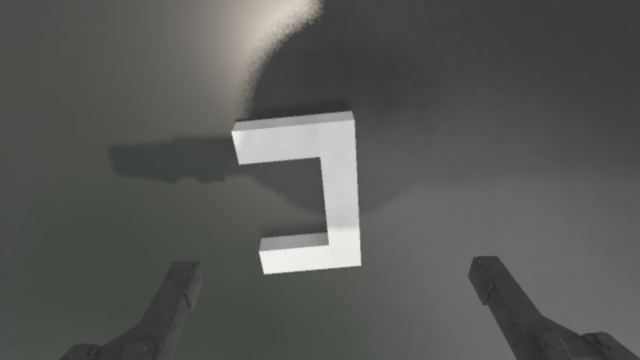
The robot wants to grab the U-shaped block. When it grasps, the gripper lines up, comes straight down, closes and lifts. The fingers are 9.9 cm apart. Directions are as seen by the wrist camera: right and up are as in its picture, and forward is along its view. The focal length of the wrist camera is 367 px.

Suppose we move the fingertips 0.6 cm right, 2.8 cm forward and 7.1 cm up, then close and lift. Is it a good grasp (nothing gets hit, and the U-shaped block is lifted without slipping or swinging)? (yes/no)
no

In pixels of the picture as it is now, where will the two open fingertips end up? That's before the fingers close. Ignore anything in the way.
(236, 94) and (458, 94)

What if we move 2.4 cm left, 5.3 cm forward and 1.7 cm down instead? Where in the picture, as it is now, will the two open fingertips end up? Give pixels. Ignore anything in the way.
(188, 278) and (382, 275)

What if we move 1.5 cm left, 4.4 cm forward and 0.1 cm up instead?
(199, 245) and (403, 242)
